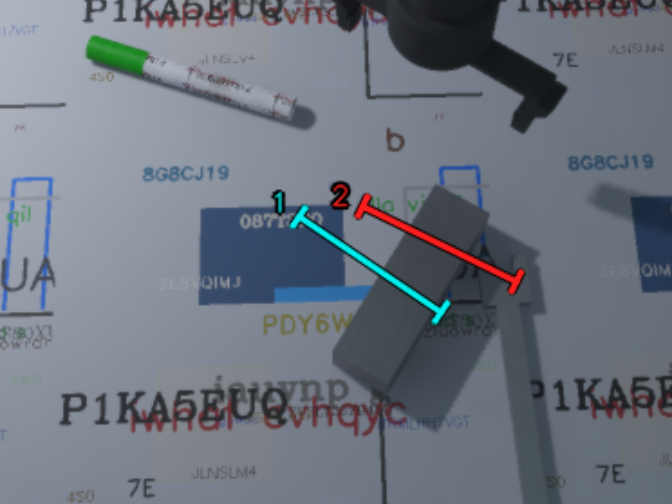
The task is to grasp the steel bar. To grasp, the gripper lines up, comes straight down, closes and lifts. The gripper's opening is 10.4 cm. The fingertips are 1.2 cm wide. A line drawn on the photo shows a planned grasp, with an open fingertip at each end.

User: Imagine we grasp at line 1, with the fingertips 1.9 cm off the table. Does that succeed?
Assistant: Yes
